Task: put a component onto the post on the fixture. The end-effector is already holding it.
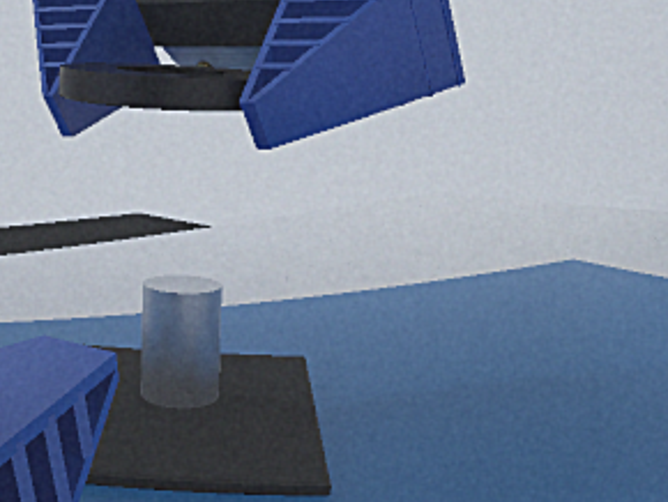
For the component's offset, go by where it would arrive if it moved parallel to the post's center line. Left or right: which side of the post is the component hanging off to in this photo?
left

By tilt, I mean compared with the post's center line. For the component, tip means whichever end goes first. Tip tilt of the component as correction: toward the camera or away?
As correction, the tip should be tilted 3° toward the camera.

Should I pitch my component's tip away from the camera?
No.

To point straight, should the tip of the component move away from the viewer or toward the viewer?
toward
